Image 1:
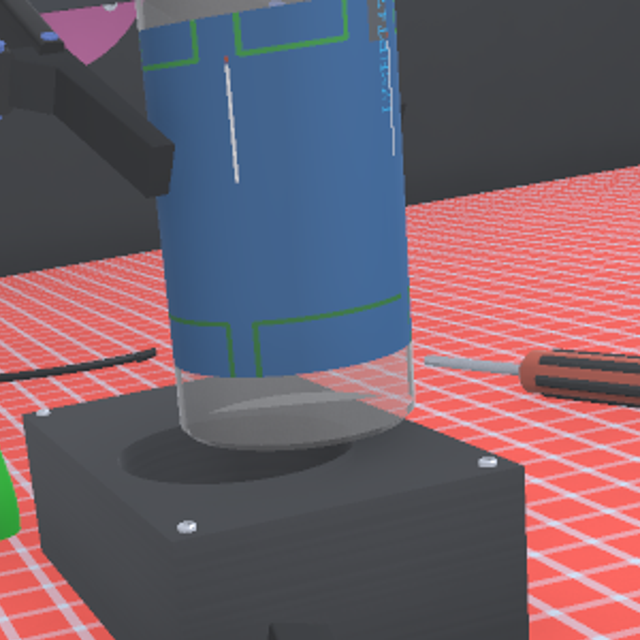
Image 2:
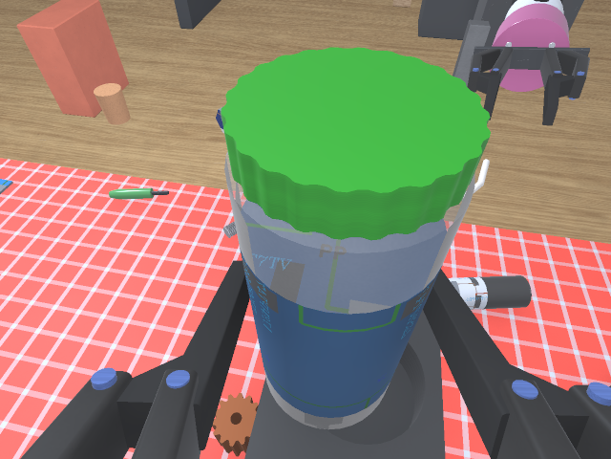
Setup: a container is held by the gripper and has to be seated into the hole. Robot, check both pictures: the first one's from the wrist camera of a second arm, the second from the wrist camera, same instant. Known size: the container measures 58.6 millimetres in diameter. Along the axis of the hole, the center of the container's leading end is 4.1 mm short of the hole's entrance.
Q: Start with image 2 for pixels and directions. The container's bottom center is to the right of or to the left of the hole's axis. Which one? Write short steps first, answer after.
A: Bottom at x=326, y=363, hole at x=361, y=374
Gap along the axis ≈ 4.1 mm
Pushed straight in, it lands at x=326, y=366
Its miss has a component of 36.0 px to the left
Scale that way ≈ 2.11 px/mm
Offset = 36.0 / 2.11 = 17.1 mm
Final answer: Left
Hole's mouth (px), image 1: x=234, y=447
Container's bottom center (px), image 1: x=296, y=419
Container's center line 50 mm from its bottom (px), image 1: x=280, y=222
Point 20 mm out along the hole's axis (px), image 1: x=227, y=370
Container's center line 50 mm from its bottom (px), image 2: x=332, y=309
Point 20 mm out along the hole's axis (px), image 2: x=366, y=356
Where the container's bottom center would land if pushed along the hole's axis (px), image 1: x=297, y=434
